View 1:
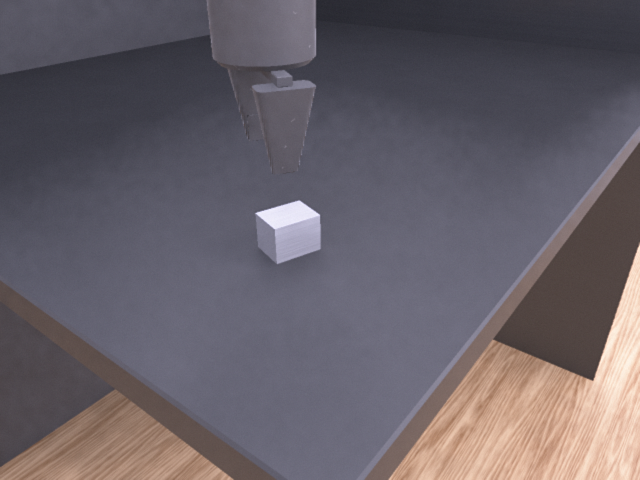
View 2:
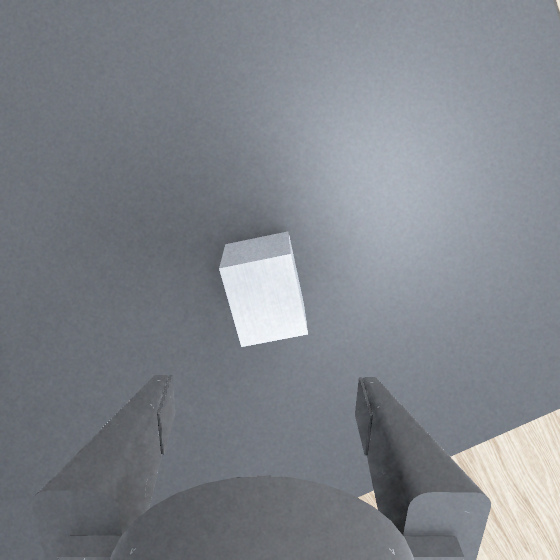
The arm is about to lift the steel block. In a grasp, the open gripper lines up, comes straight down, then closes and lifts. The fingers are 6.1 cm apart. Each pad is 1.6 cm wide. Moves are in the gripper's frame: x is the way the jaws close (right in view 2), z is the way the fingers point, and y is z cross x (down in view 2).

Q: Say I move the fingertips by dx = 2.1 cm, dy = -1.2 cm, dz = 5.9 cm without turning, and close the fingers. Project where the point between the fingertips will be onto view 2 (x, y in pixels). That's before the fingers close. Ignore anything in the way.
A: (316, 290)

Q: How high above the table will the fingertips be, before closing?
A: 1.9 cm

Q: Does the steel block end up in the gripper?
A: No

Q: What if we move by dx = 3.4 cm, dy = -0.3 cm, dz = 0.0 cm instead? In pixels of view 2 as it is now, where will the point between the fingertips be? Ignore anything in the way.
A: (368, 389)

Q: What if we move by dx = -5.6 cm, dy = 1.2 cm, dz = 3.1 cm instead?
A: (125, 370)

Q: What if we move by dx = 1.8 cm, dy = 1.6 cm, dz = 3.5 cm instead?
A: (308, 373)

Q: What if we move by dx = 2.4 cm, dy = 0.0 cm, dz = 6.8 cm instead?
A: (319, 304)

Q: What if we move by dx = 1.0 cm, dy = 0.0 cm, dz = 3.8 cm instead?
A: (291, 336)

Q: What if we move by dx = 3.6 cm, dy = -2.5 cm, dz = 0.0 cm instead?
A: (381, 332)

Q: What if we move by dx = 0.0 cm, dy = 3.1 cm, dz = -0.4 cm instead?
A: (264, 475)
